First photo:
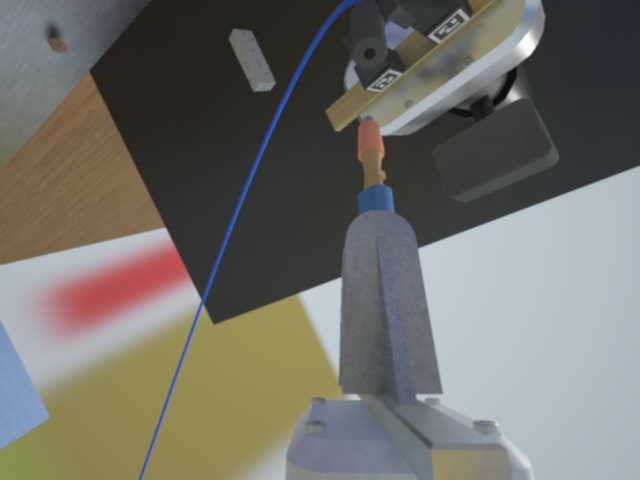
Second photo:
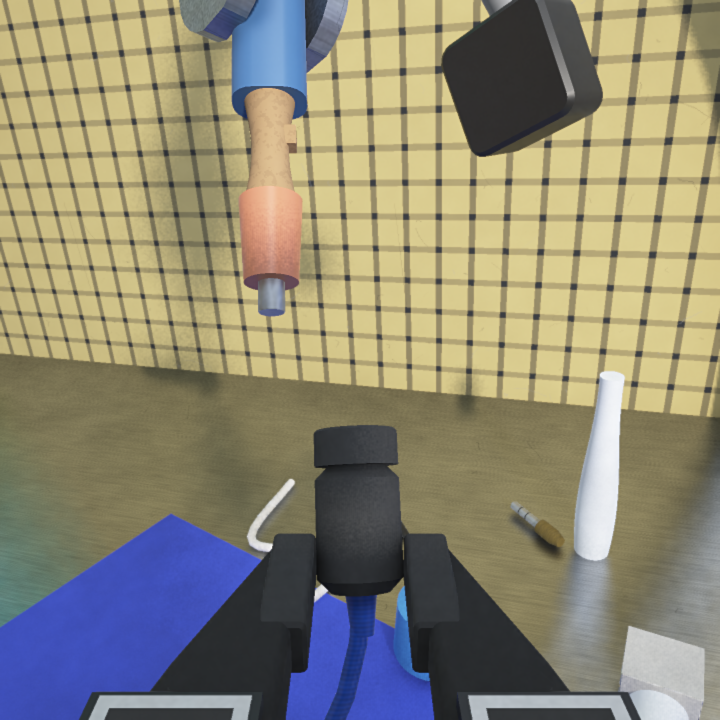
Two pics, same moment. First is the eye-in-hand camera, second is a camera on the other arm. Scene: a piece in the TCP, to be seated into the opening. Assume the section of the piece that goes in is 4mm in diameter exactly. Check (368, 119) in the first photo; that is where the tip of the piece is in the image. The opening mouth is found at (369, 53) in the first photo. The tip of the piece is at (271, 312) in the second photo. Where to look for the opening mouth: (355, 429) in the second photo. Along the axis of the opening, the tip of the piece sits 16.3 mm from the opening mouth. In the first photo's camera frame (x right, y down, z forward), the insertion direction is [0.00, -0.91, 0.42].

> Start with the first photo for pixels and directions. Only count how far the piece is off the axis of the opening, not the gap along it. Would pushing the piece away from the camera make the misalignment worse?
Yes
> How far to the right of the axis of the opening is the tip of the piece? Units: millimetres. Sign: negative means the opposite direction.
-2.8
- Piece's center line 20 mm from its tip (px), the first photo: (371, 160)
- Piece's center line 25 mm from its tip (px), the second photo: (270, 156)
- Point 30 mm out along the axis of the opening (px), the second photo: (348, 249)
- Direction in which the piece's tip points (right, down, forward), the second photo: [0.04, 0.98, -0.21]
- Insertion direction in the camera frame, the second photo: [0.04, 0.98, -0.21]
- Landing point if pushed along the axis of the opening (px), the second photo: (272, 424)
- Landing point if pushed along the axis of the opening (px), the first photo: (365, 89)
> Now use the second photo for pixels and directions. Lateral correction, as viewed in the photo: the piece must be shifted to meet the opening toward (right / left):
Right
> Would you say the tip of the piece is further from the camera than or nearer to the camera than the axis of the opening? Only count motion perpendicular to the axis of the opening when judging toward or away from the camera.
Nearer
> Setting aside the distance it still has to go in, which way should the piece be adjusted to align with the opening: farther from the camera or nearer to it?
Farther
